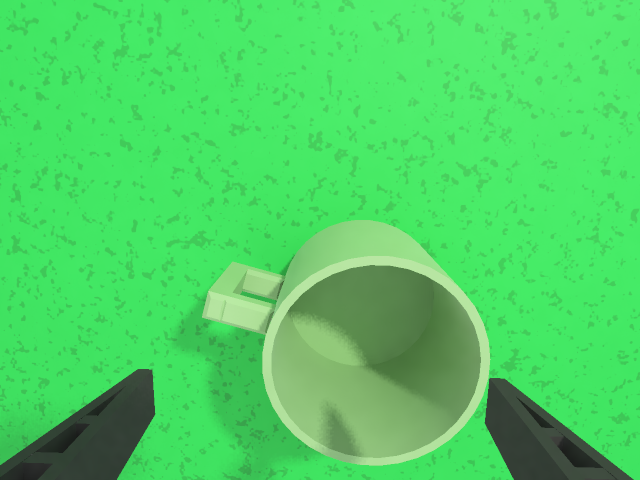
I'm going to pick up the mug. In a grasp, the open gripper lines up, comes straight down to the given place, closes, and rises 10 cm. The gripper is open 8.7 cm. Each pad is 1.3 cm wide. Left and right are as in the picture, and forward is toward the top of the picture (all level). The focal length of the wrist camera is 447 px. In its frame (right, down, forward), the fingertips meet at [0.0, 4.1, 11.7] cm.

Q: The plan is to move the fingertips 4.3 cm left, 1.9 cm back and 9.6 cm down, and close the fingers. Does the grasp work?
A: Yes

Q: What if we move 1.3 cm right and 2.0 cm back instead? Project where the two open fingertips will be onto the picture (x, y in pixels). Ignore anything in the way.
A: [207, 460] and [529, 469]

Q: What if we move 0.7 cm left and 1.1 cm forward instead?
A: [124, 353] and [463, 361]

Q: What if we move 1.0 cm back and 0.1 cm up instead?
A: [155, 426] and [484, 435]

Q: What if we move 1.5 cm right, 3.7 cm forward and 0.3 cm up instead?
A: [198, 257] and [567, 265]
